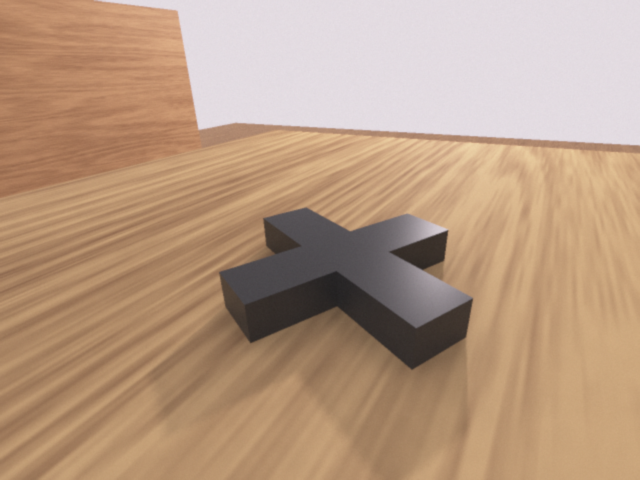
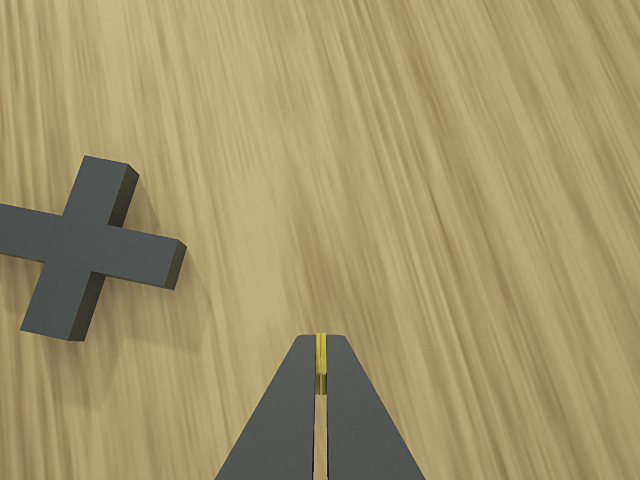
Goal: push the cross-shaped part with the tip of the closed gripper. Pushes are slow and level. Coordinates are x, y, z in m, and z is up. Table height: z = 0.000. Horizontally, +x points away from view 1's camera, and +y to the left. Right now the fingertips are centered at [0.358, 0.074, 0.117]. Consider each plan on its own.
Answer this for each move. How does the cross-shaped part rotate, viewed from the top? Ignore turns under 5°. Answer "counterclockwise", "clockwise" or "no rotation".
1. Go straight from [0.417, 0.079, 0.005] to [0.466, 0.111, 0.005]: no rotation
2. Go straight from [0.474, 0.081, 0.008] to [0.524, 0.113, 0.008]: counterclockwise
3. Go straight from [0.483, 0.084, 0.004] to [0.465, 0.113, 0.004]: clockwise
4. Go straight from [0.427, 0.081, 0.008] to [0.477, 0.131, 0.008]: clockwise
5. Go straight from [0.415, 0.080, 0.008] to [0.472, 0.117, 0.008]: no rotation
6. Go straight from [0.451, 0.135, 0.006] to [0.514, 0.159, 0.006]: clockwise
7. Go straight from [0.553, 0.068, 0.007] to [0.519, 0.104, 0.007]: no rotation
